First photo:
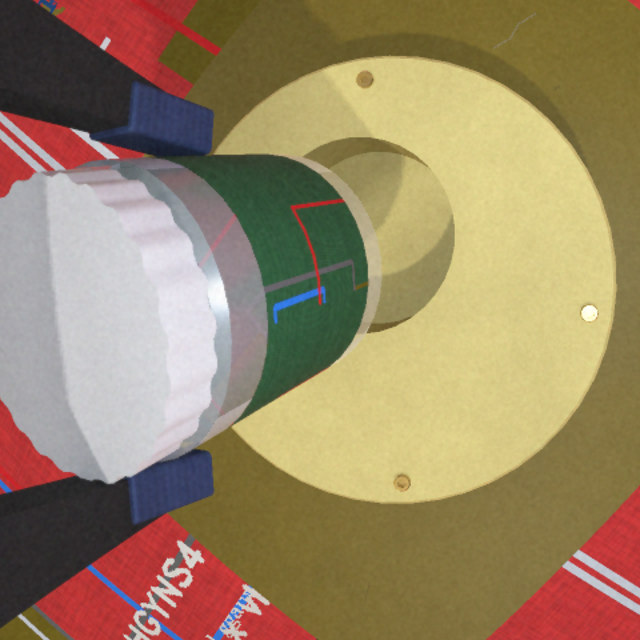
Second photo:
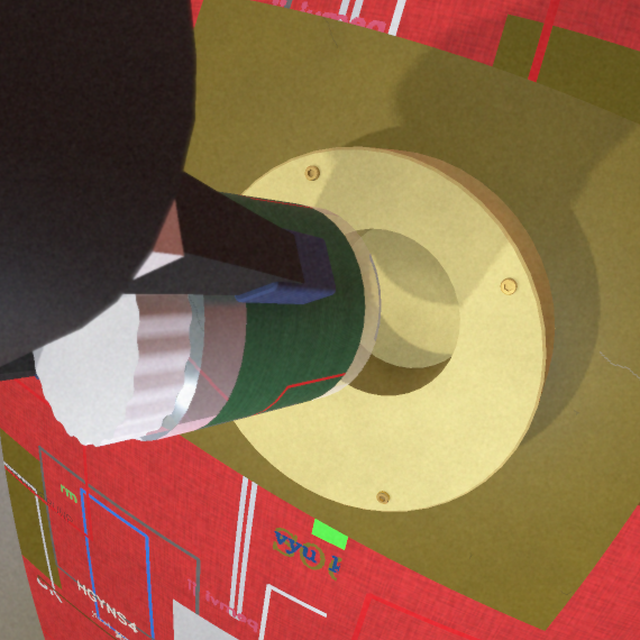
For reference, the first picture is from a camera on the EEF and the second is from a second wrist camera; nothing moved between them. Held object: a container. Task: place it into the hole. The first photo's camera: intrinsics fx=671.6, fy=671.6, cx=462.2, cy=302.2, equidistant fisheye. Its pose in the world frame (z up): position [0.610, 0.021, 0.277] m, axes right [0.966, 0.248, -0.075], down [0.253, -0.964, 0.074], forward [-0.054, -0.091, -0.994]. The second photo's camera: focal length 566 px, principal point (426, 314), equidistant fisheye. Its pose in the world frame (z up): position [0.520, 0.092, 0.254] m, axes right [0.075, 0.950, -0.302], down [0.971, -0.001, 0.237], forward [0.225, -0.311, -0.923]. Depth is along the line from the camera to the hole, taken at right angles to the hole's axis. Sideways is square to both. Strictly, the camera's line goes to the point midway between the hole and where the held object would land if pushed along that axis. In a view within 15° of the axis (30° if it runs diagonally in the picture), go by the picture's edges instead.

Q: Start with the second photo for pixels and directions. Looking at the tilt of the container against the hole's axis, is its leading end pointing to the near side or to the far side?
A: near side
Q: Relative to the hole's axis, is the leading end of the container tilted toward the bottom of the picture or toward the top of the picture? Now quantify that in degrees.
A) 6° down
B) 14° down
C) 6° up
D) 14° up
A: B
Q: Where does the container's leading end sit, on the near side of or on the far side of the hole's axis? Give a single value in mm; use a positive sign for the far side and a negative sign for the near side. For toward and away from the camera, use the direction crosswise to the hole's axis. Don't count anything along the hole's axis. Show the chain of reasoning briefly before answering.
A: The second photo: leading end at (304, 302), hole at (376, 315)
The first photo: leading end at (284, 265), hole at (356, 235)
Let g be the gap along the axis, d the offset away from the second photo's camera, and s the offset downward in the second photo
s ≈ -14.4 mm
In the second photo it looks 16.6 mm out along the axis: 0.45 g + 0.89 d + 0.07 s = 16.6
In the first photo it looks 9.8 mm across the axis (down is positive): 0.96 d - 0.28 s = 9.8
Solving: g = 27.2 mm, d = 6.0 mm
So: 6.0
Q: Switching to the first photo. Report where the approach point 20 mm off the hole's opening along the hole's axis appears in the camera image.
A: (339, 233)
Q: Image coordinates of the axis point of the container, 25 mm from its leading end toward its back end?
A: (228, 281)
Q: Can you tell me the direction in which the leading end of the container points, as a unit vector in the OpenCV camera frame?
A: [0.30, -0.20, 0.93]
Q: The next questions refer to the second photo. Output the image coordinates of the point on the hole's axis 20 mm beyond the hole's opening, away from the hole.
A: (351, 330)
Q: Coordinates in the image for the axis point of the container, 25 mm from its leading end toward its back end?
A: (246, 305)
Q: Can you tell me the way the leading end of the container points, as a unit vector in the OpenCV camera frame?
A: [0.48, -0.05, 0.88]
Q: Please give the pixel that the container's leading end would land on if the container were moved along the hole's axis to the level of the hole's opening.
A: (343, 285)
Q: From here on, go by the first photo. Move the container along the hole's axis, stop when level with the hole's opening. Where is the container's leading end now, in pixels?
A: (314, 263)
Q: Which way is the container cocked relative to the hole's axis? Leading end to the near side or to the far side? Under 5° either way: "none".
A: near side
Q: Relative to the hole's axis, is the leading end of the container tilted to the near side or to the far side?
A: near side
